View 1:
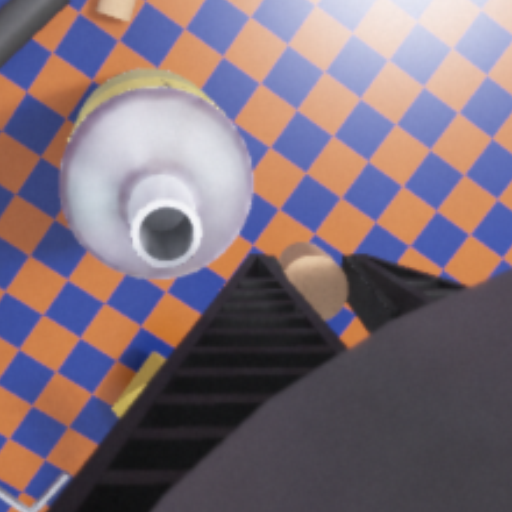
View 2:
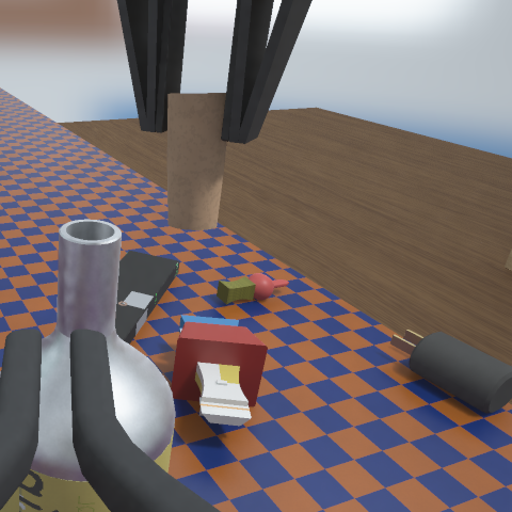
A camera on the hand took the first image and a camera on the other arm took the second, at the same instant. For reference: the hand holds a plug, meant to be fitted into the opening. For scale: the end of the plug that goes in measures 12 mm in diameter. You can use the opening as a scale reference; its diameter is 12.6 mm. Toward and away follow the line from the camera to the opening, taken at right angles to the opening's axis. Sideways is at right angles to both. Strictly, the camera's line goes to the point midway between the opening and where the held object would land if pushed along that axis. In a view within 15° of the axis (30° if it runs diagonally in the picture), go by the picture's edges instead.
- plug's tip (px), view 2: (192, 224)
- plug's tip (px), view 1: (302, 265)
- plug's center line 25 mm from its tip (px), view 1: (312, 286)

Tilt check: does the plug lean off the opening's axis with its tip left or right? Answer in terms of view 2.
right

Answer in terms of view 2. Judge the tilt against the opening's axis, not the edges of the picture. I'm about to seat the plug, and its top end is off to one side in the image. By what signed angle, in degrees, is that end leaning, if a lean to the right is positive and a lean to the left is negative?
-3°
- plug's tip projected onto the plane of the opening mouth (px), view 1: (293, 252)

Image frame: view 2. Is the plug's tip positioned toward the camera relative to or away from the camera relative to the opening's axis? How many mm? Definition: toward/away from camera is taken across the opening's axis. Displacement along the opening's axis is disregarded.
toward, 17 mm
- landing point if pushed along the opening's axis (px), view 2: (186, 267)

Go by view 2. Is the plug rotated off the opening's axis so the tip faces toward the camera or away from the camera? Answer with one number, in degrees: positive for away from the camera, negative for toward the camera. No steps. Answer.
-9
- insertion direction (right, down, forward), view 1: [-0.07, -0.24, 0.97]
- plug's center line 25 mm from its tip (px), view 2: (198, 106)

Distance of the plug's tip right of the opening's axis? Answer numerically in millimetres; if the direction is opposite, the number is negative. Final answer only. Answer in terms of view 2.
24
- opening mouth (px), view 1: (166, 233)
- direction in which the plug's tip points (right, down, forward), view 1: [0.06, -0.12, 0.99]
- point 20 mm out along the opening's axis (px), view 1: (171, 258)
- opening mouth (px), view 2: (90, 230)

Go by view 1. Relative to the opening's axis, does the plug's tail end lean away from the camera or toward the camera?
toward
